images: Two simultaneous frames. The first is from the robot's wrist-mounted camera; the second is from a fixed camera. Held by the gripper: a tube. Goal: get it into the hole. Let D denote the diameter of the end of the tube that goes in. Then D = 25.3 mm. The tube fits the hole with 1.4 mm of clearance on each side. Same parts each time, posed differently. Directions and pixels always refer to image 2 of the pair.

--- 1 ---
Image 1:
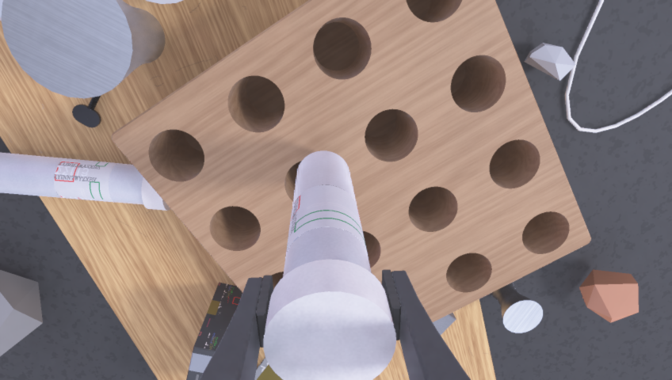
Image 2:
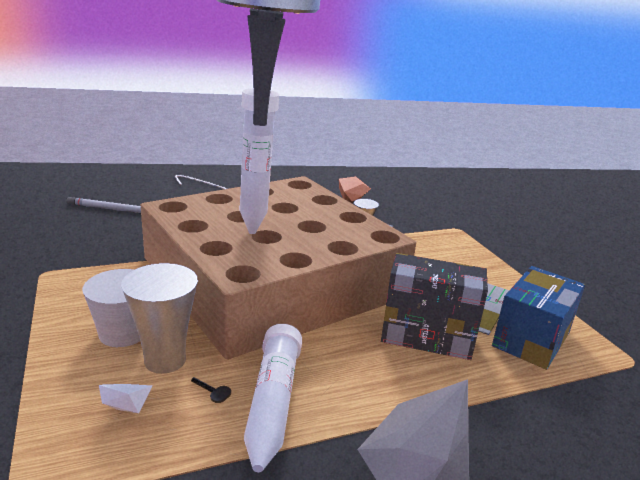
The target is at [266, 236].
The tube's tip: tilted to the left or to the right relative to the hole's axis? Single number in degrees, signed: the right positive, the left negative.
-2
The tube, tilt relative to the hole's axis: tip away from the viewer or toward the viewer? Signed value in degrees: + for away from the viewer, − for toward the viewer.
0
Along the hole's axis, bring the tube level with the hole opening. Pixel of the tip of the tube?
[252, 233]
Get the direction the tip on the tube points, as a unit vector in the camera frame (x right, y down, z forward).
[-0.11, 0.89, 0.45]

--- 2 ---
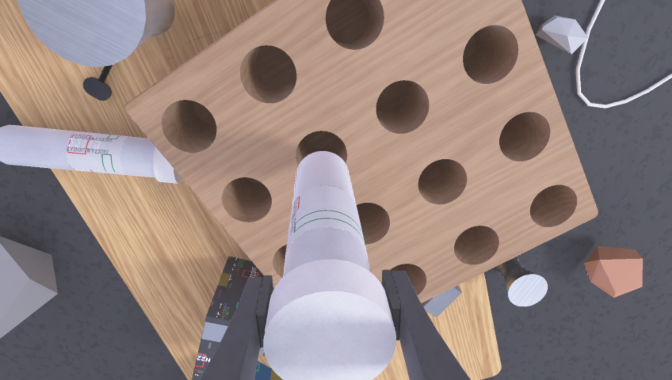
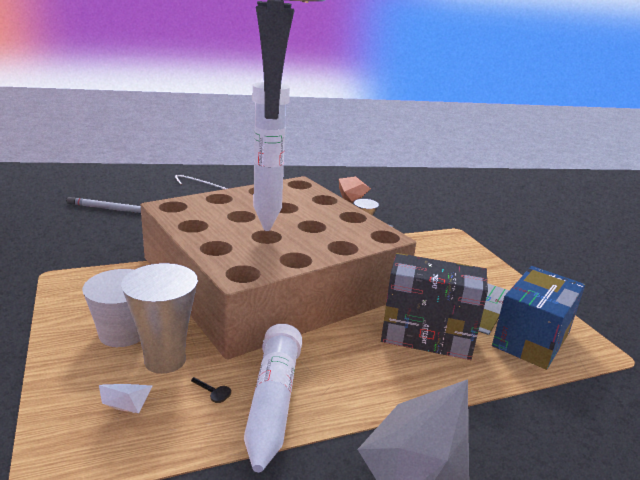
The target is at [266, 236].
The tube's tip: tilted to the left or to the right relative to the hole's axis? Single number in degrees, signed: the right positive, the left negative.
0
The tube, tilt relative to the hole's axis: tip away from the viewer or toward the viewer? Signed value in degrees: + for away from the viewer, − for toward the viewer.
0
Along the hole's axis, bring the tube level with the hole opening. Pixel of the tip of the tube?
[266, 236]
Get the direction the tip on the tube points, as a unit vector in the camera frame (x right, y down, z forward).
[-0.07, 0.90, 0.44]

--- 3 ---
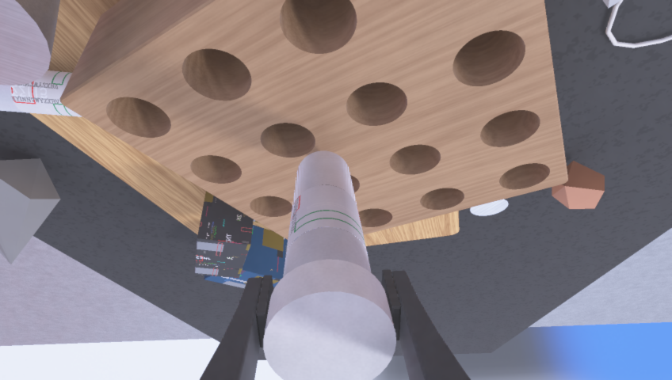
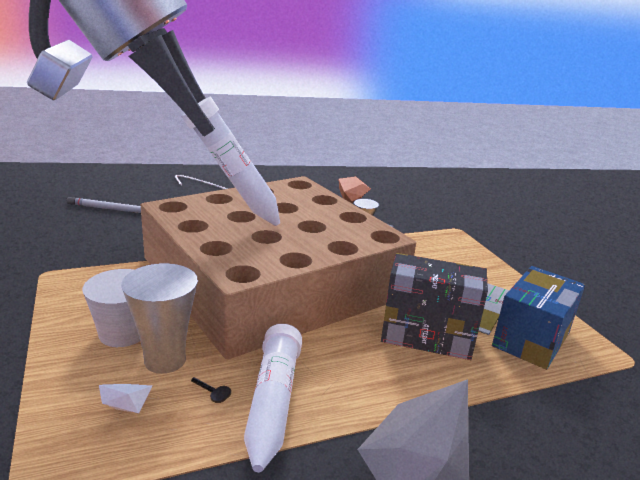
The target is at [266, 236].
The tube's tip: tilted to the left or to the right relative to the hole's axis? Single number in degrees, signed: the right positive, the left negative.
35
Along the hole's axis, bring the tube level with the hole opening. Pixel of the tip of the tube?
[277, 228]
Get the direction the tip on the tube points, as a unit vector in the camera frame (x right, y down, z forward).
[0.51, 0.77, 0.39]

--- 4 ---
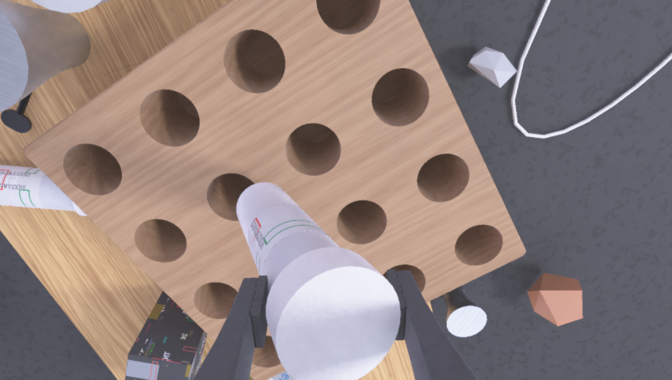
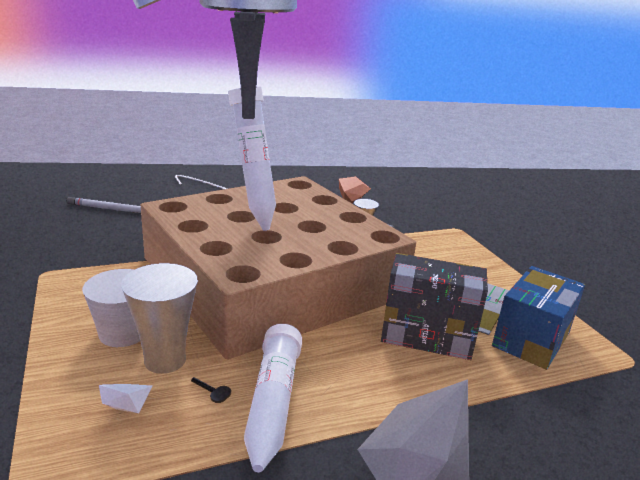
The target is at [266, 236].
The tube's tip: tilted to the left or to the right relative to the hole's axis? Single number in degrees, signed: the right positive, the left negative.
10
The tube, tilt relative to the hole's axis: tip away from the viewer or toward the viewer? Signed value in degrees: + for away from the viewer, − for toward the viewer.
-18
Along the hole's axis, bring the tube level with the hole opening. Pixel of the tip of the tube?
[266, 231]
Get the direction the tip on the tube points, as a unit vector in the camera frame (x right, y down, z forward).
[0.13, 0.98, 0.17]
